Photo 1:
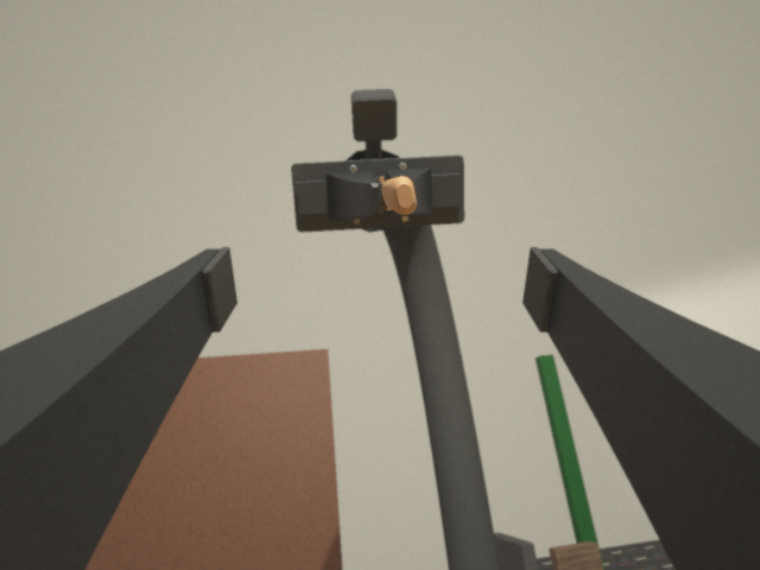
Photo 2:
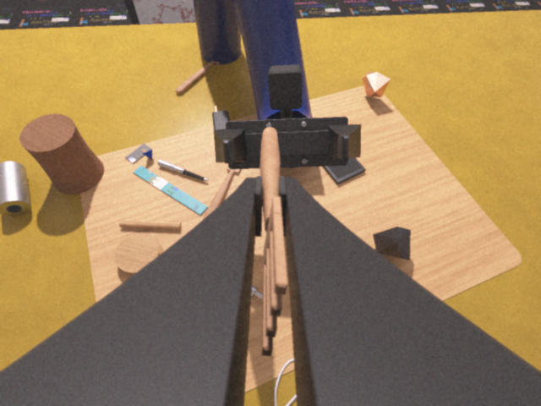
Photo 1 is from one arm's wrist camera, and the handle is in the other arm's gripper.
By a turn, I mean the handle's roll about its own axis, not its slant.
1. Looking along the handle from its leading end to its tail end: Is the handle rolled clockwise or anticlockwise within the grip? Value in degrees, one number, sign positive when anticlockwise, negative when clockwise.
+9

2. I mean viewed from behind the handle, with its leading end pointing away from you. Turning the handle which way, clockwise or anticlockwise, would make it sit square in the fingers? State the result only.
Anticlockwise

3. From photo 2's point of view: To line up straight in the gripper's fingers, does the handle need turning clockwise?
No
